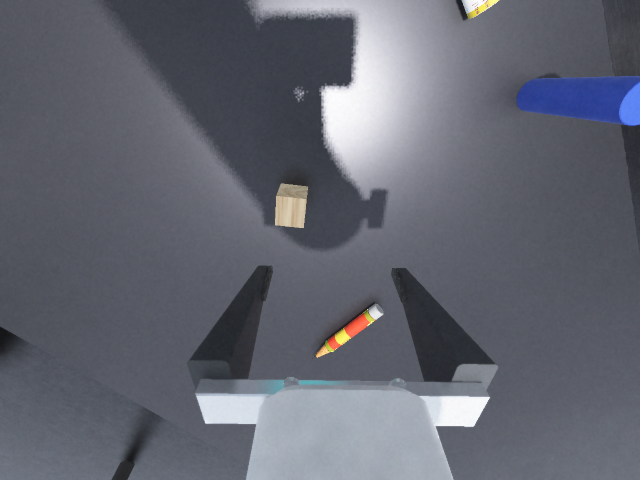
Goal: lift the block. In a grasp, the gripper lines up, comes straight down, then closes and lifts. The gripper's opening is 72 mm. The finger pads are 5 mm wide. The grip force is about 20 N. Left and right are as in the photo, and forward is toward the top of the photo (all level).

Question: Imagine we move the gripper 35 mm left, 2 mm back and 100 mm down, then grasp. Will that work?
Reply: Yes.

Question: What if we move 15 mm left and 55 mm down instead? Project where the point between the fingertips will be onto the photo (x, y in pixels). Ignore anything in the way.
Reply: (309, 228)

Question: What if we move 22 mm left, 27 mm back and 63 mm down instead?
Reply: (302, 252)

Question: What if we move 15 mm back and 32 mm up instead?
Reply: (333, 328)

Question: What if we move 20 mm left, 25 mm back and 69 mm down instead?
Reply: (305, 247)
